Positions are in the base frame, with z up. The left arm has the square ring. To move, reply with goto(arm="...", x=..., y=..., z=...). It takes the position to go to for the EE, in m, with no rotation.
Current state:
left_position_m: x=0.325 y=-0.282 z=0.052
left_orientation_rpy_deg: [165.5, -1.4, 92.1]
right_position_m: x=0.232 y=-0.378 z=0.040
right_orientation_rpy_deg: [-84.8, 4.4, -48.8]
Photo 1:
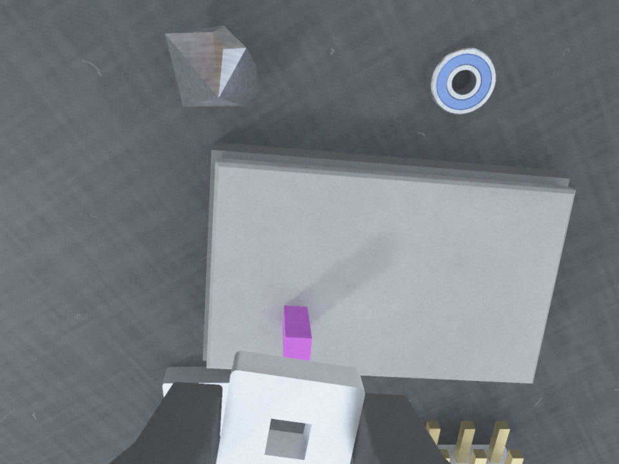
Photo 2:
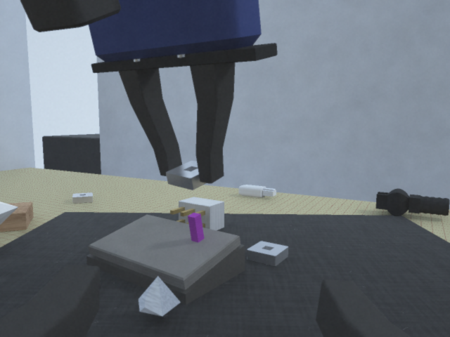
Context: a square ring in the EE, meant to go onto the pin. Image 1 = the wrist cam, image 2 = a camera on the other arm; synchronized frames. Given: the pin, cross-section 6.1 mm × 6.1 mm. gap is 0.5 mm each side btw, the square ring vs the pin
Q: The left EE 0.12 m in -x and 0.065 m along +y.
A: goto(arm="left", x=0.205, y=-0.217, z=0.052)
